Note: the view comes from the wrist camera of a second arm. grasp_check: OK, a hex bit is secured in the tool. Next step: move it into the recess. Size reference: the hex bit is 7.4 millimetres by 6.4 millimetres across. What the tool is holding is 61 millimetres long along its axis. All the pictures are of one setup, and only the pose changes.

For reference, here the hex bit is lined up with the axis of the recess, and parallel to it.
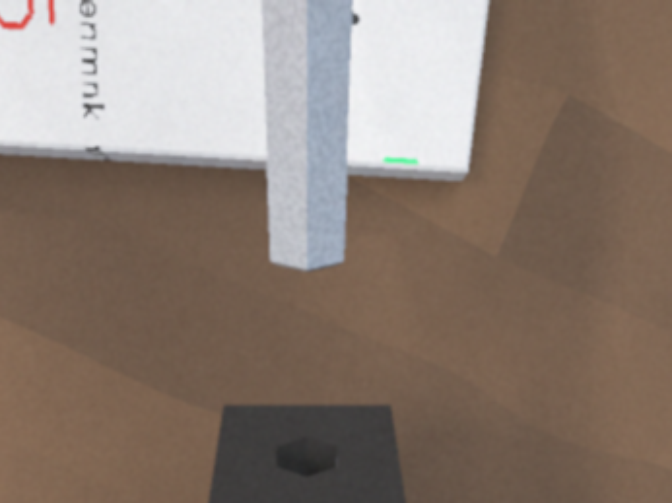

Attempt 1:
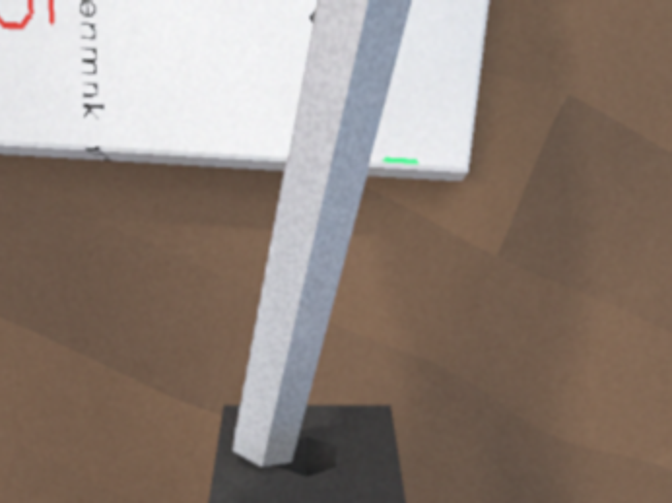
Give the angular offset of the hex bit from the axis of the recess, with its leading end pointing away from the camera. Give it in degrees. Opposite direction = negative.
0
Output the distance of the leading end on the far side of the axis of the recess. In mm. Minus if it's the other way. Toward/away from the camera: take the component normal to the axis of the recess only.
0.3
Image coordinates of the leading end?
(262, 449)

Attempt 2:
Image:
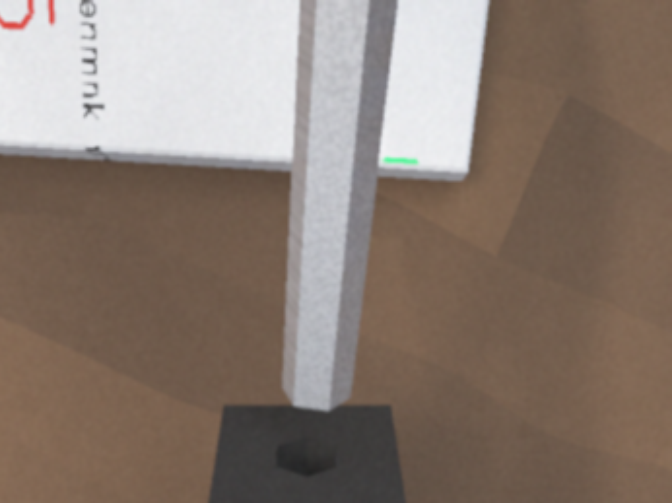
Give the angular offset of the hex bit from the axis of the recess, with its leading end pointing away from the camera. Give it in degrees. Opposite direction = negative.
0
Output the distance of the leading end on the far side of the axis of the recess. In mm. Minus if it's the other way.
2.1
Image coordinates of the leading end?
(316, 396)

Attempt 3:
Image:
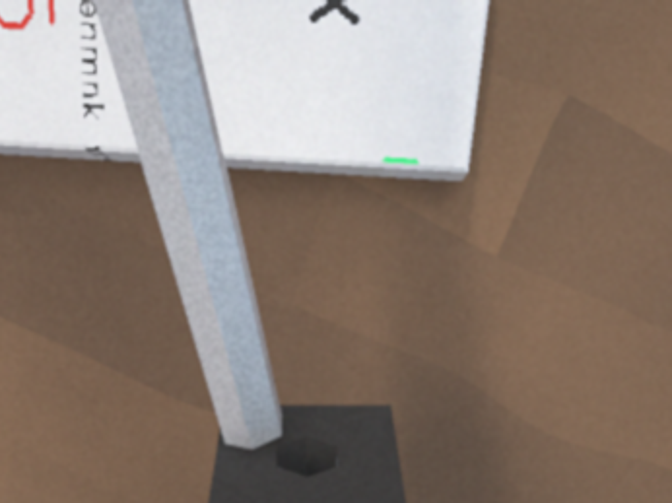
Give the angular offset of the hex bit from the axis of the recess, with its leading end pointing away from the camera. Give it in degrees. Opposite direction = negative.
0
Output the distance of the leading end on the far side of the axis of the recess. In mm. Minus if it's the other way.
3.8
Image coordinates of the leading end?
(254, 433)
